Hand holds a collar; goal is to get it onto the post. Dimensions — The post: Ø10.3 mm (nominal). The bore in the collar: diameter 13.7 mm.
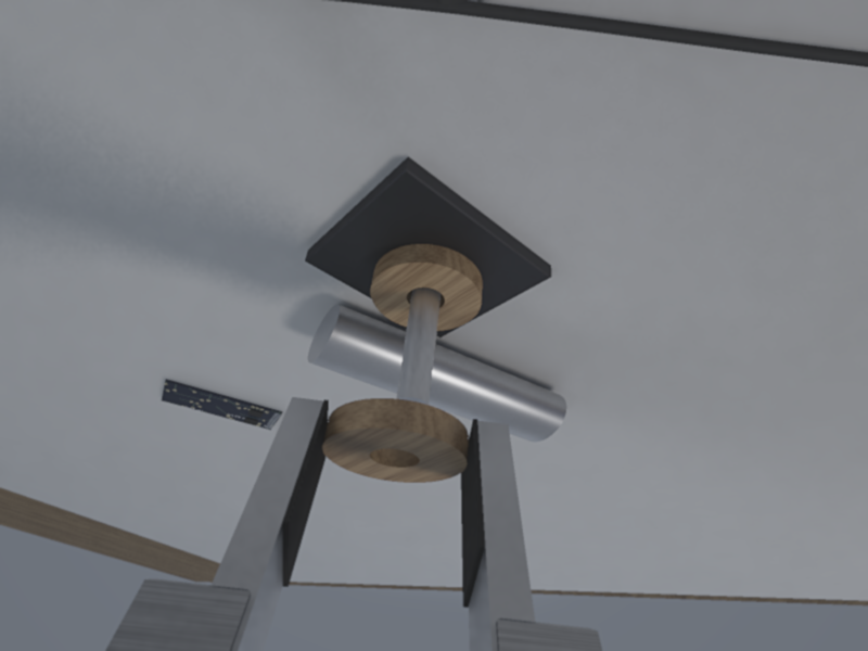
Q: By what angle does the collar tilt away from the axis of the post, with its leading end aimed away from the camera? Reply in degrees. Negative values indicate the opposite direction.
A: 0
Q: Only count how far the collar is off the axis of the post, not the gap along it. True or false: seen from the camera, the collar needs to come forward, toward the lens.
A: False
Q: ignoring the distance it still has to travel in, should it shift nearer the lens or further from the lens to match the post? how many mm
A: further from the lens, 10.2 mm
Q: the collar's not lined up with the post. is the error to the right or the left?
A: to the left
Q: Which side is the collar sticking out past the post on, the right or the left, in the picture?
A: left
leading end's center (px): [398, 429]
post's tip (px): [412, 405]
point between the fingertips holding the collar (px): [397, 438]
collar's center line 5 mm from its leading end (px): [396, 446]
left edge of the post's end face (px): [395, 403]
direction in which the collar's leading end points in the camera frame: [0.09, -0.82, 0.57]
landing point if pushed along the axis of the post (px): [404, 388]
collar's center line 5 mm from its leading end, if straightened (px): [396, 446]
